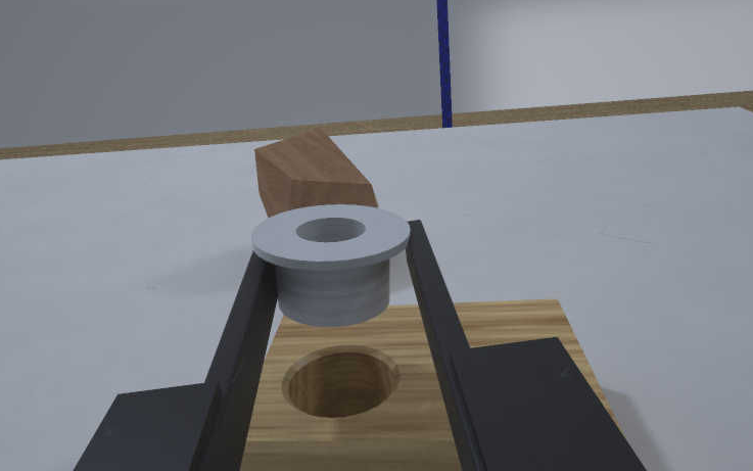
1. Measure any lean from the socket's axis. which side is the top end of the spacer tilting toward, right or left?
right
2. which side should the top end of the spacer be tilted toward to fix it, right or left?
left
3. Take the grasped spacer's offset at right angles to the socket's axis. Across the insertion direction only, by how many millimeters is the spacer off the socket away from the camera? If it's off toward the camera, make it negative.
+1 mm
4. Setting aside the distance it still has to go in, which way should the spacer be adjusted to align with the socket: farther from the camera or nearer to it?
Nearer
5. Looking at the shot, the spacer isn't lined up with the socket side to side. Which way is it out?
Right
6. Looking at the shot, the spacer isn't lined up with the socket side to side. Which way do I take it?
Left
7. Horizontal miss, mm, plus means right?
1 mm
